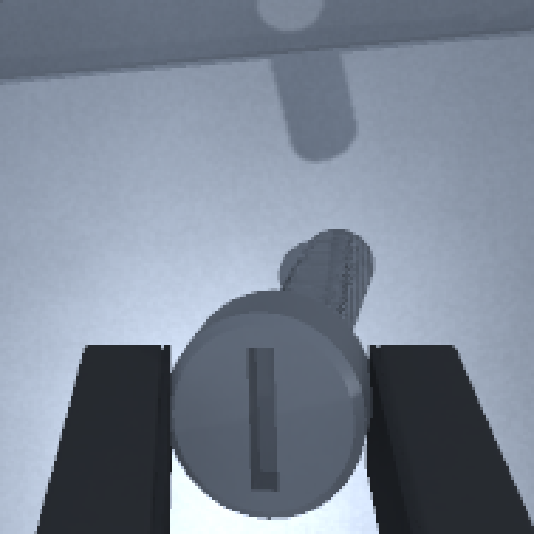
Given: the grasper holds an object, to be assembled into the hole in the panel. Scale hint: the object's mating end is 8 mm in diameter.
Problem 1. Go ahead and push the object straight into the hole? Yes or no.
No. Swing the object's rear end 9° to the right and 18° away from the viewer, pivoting on its tip. Move the object 2.7 mm to the left and 7.4 mm away from the viewer. Then push it straight in.
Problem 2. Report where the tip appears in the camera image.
(338, 263)
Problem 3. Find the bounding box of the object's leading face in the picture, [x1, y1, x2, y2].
[303, 228, 373, 298]
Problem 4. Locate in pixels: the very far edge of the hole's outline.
(323, 308)
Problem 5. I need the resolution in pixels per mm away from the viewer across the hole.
7.7
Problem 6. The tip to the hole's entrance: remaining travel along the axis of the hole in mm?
11.7 mm
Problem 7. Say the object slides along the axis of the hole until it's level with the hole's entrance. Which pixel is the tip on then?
(327, 214)
